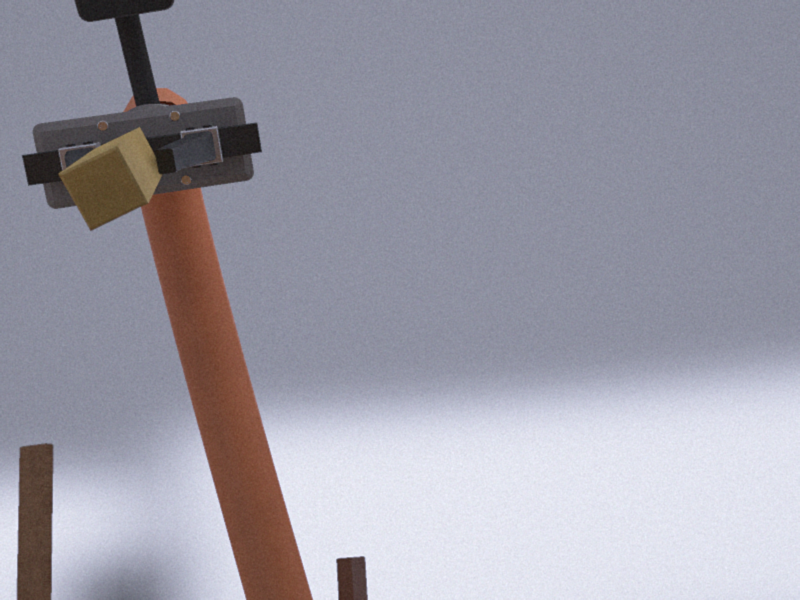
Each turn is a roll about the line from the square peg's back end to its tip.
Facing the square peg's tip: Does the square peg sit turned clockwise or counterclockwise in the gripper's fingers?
Counterclockwise
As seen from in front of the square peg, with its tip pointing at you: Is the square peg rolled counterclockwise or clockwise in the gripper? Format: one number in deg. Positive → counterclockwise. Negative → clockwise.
18
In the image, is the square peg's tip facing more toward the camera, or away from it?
Toward
